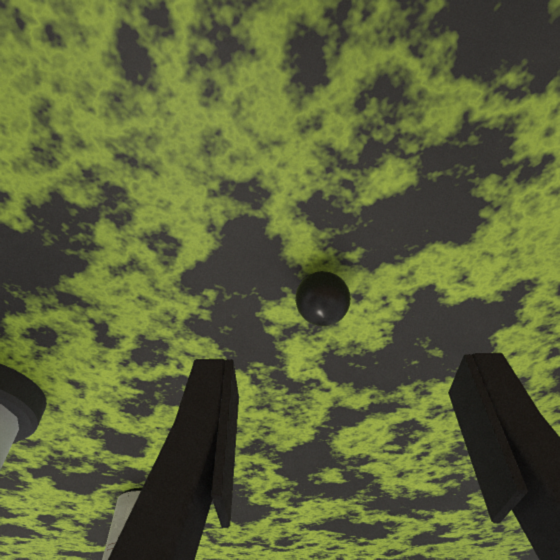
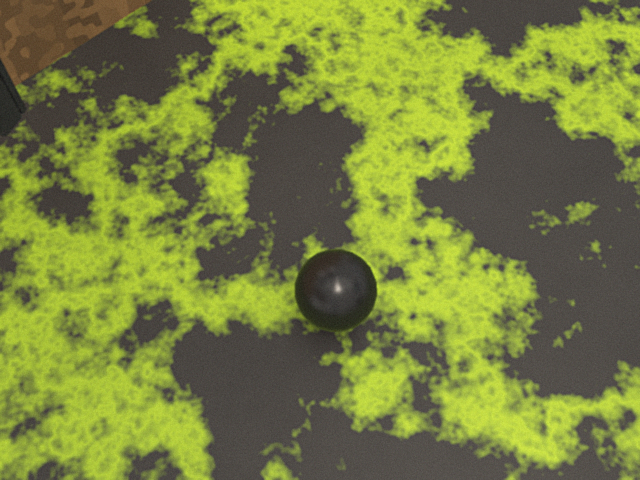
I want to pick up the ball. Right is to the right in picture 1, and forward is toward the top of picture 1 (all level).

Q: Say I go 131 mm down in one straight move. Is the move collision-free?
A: No.
